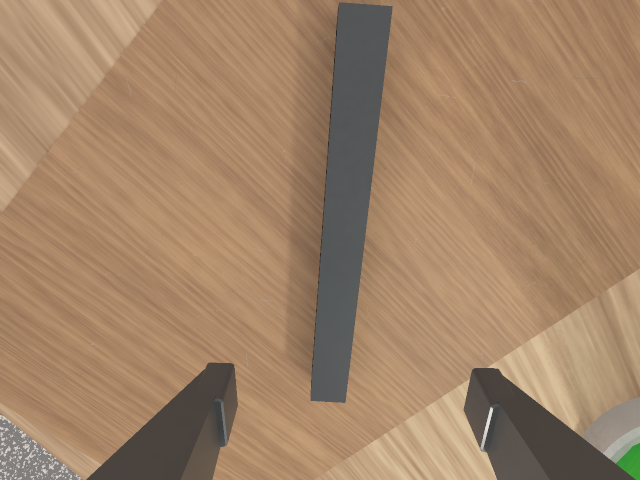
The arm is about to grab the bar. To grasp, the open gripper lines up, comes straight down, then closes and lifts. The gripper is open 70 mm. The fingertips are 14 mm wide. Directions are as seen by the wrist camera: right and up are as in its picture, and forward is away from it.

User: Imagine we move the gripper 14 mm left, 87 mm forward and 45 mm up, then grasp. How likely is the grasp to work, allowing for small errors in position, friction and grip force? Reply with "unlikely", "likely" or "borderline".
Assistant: likely

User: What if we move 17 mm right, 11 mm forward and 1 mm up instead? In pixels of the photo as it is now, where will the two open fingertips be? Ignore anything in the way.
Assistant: (293, 370) and (503, 374)
